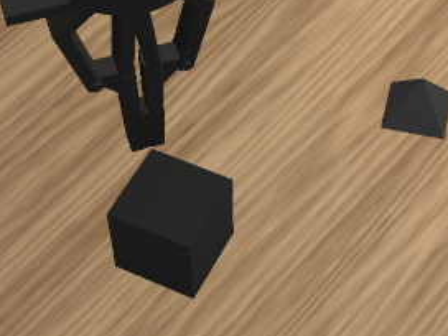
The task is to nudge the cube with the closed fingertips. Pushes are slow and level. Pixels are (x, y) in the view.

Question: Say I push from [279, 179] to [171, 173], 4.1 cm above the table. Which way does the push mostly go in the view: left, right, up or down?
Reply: left

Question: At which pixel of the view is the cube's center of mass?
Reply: [172, 223]

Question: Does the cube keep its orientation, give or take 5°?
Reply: No.
